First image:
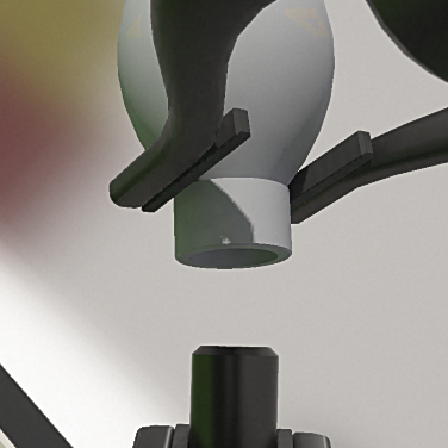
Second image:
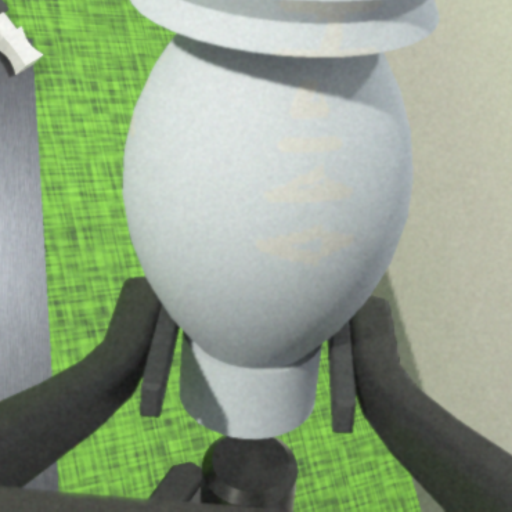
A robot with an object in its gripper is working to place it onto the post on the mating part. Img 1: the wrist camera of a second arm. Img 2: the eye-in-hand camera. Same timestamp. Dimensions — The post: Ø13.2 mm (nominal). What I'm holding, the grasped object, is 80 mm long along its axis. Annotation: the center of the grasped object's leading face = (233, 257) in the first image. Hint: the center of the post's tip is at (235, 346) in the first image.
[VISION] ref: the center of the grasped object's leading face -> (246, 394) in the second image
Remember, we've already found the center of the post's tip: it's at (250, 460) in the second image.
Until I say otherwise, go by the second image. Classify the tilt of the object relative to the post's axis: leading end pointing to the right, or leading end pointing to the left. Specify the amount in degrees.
0 degrees
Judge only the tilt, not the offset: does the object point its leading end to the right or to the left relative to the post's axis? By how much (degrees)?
0 degrees
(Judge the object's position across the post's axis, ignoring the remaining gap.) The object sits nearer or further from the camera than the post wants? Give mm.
Nearer, 0.8 mm.
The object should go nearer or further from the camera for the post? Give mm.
Further, 0.8 mm.
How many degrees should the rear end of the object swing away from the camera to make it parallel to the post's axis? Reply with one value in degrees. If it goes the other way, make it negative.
-8
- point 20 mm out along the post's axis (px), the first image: (239, 215)
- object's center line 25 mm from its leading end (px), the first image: (227, 101)
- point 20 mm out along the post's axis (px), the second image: (260, 352)
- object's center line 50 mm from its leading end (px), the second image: (280, 33)
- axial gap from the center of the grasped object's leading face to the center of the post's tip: 13.3 mm
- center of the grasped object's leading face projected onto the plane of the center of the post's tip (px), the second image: (241, 464)
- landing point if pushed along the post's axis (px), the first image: (231, 346)
